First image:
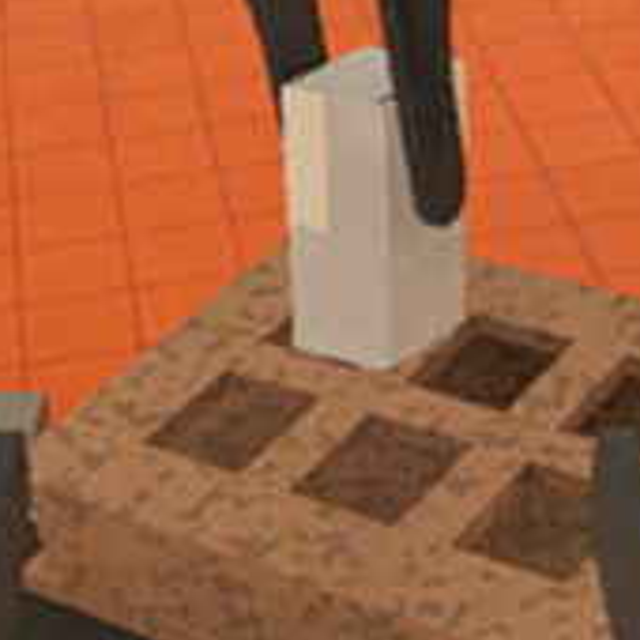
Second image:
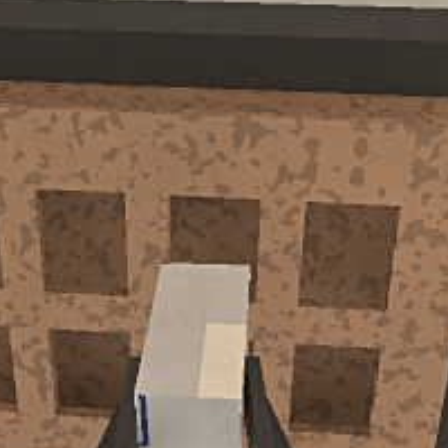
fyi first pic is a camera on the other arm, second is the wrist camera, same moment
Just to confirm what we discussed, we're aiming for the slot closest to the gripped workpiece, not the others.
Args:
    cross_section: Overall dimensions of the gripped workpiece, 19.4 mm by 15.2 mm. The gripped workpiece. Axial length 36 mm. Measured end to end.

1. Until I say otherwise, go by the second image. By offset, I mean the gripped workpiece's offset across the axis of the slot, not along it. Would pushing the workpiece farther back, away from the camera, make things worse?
Yes

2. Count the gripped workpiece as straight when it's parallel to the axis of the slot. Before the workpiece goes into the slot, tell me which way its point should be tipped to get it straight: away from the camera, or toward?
Away

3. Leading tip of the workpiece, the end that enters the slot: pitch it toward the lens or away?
Away

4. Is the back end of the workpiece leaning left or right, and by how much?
Right, 3°

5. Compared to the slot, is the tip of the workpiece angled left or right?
Left.

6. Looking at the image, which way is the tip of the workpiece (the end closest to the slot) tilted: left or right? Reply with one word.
left

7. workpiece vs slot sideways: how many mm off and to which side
1 mm, right
